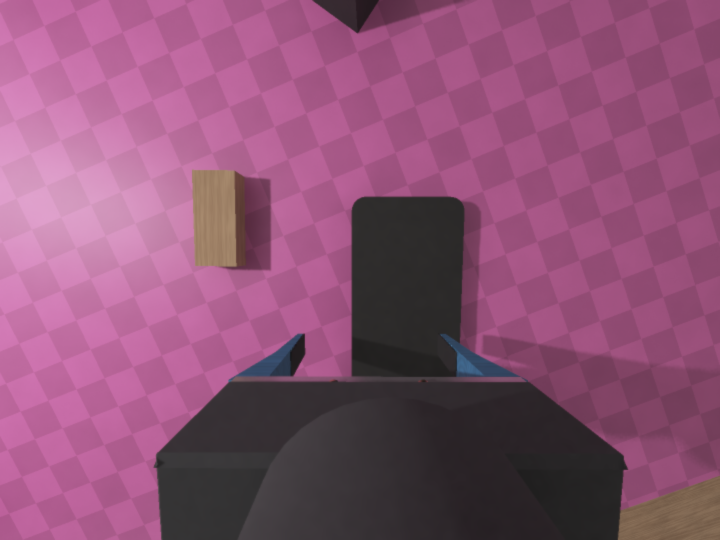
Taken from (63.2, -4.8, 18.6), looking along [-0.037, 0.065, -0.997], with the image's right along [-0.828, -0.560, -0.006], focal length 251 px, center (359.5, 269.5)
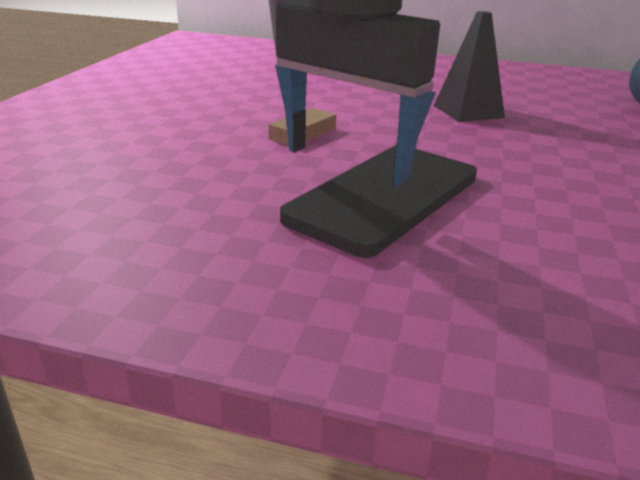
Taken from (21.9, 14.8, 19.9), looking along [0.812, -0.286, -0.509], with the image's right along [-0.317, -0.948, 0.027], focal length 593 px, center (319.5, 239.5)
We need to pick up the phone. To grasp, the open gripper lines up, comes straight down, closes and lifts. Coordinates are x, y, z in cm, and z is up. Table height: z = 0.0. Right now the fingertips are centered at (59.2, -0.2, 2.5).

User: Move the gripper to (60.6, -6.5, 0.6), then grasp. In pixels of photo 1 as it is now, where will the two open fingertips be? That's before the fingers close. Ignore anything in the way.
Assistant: (344, 252) and (465, 252)

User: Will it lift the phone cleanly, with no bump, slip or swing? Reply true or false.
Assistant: true
